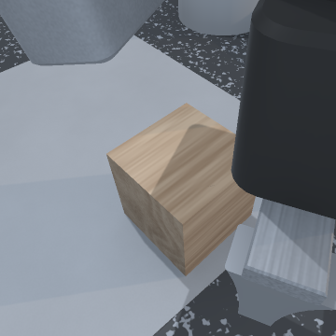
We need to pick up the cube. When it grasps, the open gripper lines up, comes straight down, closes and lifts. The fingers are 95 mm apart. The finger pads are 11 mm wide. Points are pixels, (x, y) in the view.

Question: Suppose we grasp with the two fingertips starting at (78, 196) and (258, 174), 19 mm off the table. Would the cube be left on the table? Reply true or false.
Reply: false
